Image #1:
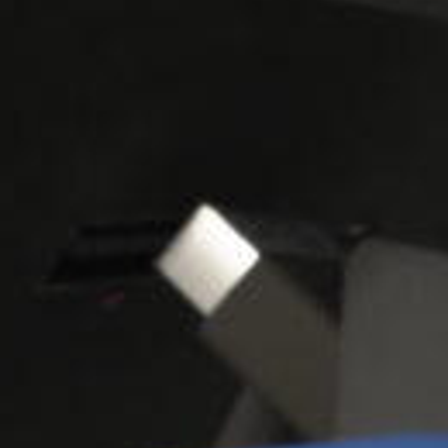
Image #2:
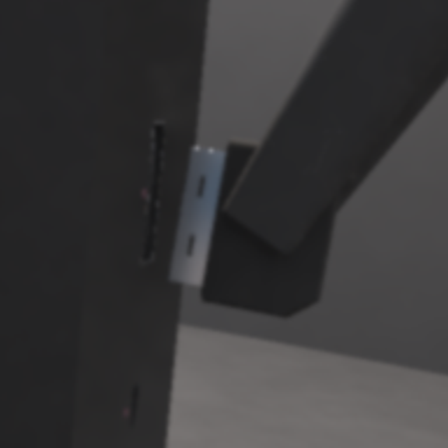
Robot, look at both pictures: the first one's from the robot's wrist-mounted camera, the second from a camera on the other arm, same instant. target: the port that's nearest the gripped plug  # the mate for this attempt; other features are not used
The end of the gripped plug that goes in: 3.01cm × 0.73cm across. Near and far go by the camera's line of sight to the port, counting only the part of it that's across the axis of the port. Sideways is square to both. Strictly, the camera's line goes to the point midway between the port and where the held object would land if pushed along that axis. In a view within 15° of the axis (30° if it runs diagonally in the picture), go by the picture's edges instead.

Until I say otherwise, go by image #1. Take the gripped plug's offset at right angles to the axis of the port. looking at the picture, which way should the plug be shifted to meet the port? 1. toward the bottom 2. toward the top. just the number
1
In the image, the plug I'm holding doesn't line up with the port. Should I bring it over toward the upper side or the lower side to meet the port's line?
lower
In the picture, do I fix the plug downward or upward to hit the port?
Fix it downward in the picture.
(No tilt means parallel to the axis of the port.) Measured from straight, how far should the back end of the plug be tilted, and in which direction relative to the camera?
2°, toward the camera
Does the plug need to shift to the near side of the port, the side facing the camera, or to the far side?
near
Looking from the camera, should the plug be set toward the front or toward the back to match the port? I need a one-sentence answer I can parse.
It should be set toward the front.
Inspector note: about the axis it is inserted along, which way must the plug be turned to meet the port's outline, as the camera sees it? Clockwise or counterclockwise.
counterclockwise
